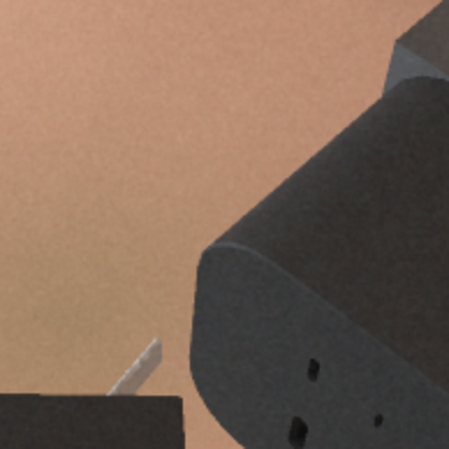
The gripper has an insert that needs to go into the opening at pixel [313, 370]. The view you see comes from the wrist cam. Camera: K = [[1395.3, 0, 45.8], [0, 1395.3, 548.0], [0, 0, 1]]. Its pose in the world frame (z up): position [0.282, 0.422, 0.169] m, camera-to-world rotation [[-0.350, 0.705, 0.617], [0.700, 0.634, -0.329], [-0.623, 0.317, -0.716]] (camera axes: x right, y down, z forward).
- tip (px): [158, 349]
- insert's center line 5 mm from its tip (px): [127, 386]
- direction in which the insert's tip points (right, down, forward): [0.60, -0.72, 0.33]
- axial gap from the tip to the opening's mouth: 16.9 mm
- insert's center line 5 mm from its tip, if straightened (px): [121, 382]
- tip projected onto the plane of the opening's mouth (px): [278, 244]

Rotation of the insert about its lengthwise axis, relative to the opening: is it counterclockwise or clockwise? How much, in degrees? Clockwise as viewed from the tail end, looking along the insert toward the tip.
Unclear from this view: somewhere between 2 degrees clockwise and 27 degrees counterclockwise. I'd look again from closer, or from another side.

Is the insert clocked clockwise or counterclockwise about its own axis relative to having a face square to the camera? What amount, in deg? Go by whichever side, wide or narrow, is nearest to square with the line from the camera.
Hard to tell from this view: probably between 14 degrees counterclockwise and 43 degrees counterclockwise. I'd look again from closer, or from another side.

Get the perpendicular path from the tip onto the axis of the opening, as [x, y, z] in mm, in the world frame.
[12.7, 7.1, -8.1]

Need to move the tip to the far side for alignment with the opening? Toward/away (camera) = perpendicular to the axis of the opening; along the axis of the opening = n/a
yes

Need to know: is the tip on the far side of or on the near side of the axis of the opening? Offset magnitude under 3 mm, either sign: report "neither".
near side

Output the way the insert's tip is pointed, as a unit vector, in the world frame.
[-0.52, -0.15, -0.84]

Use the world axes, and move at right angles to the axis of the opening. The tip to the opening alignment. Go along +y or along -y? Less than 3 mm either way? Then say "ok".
+y

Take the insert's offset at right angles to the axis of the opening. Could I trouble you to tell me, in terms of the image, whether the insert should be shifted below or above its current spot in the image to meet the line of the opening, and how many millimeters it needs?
Below, 11.9 mm
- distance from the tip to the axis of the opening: 16.7 mm
